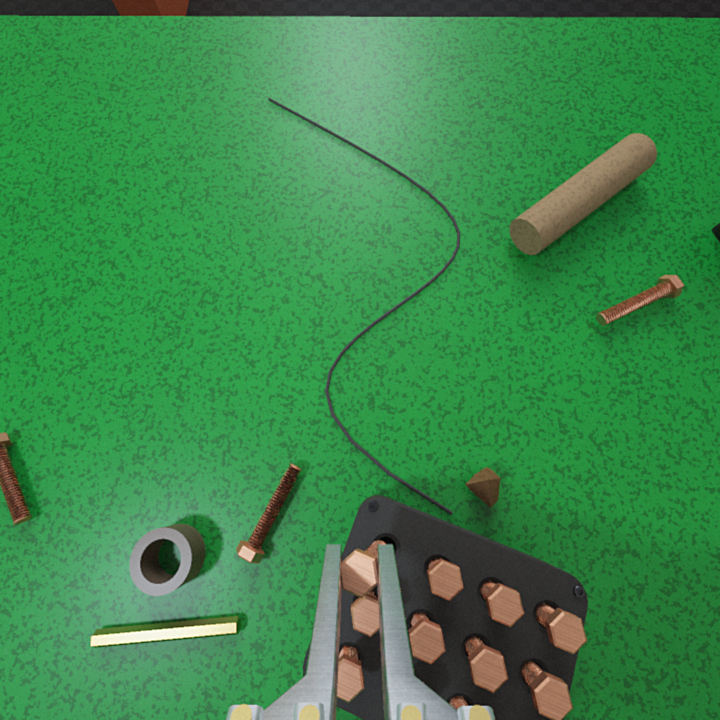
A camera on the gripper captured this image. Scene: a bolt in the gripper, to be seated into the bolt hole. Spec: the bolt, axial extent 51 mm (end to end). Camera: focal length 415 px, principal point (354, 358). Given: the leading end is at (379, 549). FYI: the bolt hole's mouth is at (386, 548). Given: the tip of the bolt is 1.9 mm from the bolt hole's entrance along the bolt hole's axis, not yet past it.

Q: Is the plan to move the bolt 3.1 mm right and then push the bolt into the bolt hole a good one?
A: No. Tilt the bolt's back end 9 deg right, pivoting on its leading end. Then make that move, and slide it straight in.

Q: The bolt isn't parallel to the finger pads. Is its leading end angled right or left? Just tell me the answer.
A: right
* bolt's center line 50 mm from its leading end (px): (358, 574)
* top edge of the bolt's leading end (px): (379, 540)
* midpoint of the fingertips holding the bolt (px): (359, 563)
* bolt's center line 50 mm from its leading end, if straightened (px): (383, 575)
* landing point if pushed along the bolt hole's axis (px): (379, 549)
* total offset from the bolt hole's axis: 3.1 mm
